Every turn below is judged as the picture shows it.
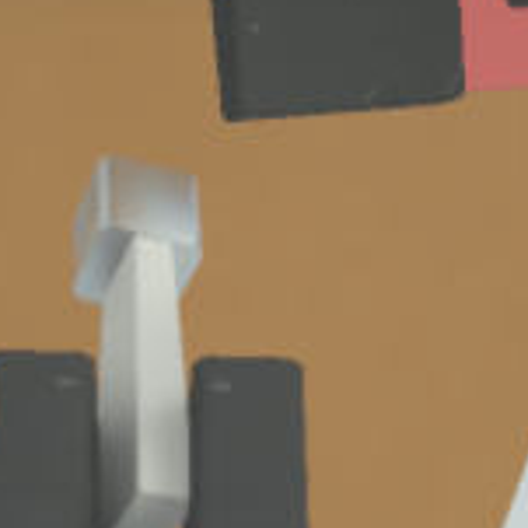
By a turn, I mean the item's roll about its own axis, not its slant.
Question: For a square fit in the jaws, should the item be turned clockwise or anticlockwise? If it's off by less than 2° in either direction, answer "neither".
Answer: anticlockwise
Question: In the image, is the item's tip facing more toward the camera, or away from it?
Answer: away
